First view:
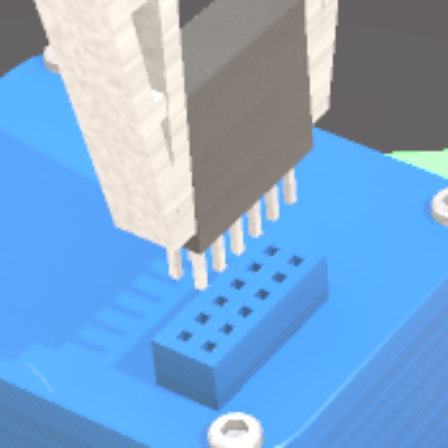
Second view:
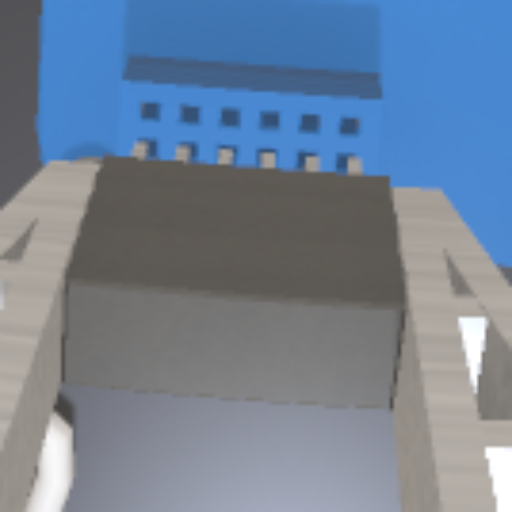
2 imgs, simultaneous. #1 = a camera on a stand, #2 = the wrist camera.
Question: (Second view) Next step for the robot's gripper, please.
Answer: It's lined up and straight, so guide it straight in.
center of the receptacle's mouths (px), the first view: (240, 296)
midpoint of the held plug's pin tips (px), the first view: (234, 237)
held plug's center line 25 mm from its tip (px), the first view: (218, 63)
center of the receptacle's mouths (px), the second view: (248, 138)
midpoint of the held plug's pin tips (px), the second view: (245, 176)
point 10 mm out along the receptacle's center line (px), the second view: (244, 182)
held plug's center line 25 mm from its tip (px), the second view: (233, 320)
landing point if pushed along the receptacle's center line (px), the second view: (248, 137)
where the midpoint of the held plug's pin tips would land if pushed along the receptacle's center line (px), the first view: (239, 296)
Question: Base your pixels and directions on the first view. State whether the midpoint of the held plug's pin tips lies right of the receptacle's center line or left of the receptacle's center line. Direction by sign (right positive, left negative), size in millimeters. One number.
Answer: -0.1
